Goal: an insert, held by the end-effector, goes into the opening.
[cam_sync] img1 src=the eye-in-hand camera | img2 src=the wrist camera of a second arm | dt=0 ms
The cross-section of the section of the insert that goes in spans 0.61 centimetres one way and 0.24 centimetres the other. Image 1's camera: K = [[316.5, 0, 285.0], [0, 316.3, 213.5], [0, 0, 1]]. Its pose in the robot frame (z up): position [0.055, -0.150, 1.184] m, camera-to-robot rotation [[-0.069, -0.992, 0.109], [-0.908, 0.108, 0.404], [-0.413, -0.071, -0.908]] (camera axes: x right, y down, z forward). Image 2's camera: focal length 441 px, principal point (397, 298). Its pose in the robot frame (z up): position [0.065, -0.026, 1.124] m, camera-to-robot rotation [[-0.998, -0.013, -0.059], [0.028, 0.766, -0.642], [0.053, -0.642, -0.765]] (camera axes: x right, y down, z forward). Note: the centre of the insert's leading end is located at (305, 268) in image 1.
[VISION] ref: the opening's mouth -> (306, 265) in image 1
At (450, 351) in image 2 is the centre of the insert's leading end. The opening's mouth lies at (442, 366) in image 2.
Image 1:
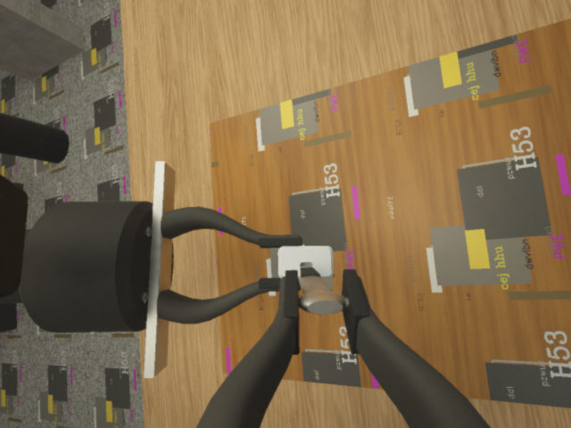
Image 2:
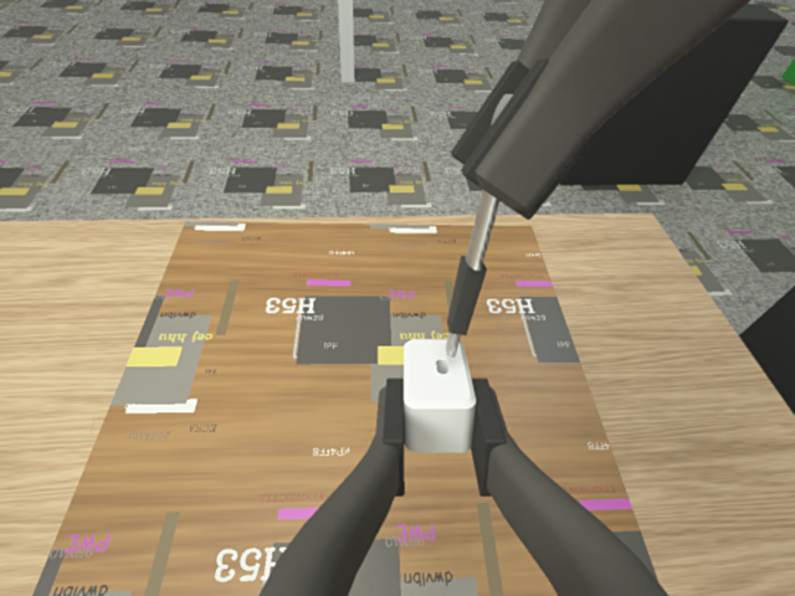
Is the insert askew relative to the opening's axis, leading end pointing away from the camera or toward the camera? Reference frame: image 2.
toward
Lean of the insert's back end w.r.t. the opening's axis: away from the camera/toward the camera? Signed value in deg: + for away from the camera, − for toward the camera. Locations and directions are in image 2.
5
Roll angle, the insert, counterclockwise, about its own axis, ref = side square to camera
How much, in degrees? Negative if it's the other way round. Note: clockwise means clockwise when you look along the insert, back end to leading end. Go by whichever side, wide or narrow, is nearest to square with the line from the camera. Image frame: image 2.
13
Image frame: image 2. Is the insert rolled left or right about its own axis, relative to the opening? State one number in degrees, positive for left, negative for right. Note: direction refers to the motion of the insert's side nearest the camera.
0
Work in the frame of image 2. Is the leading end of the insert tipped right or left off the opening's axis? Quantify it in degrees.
10° left
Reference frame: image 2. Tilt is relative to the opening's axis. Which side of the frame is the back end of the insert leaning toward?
Right
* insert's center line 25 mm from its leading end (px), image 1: (311, 280)
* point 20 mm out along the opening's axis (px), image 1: (307, 265)
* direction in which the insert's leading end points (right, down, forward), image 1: [-0.04, -0.03, 1.00]
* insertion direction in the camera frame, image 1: [0.03, 0.15, 0.99]
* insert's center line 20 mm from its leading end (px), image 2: (468, 282)
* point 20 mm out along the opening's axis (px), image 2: (445, 300)
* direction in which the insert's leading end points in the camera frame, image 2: [-0.18, 0.90, 0.39]
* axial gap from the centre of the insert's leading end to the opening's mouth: 5 mm
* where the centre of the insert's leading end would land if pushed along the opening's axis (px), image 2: (449, 367)
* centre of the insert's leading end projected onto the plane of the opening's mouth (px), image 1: (305, 268)
